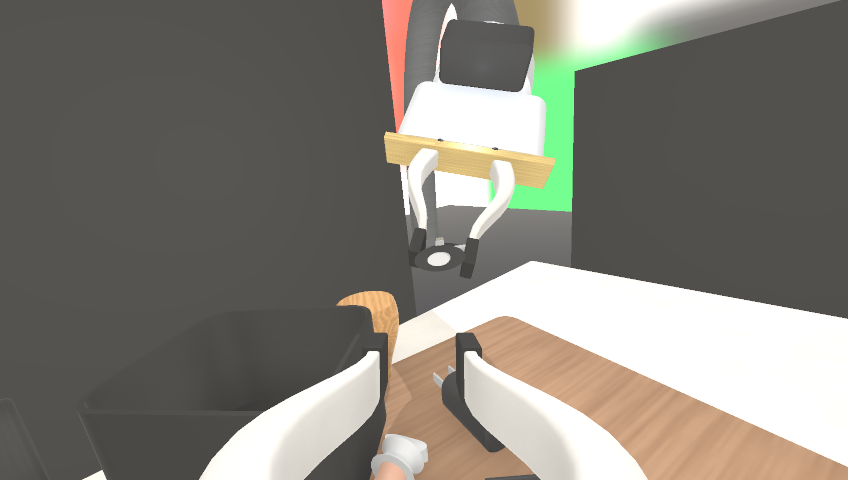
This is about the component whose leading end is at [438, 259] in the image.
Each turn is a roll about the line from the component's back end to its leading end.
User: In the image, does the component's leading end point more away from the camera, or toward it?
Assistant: Toward

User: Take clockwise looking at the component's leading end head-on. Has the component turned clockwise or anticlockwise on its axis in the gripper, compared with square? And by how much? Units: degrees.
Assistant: Anticlockwise, 18.9°

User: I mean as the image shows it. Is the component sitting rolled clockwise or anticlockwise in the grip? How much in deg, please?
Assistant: Anticlockwise, 18.9°

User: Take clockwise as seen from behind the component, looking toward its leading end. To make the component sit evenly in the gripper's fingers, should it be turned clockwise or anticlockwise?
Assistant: Anticlockwise

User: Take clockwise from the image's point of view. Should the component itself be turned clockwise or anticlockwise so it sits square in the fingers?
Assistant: Clockwise
